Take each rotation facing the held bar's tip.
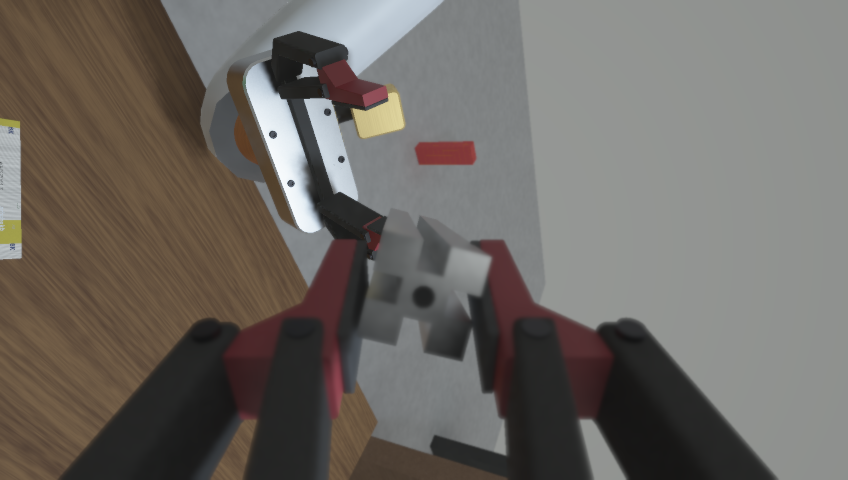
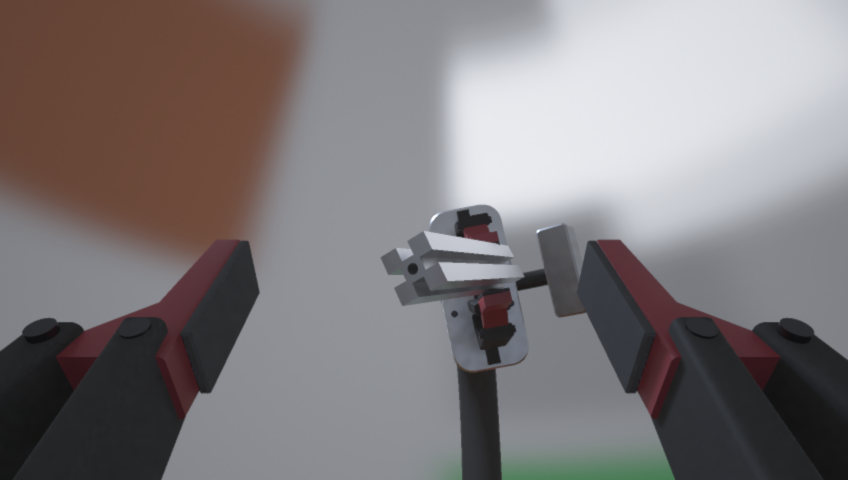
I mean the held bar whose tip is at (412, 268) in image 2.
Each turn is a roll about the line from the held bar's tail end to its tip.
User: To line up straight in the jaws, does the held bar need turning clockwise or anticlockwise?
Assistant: Clockwise
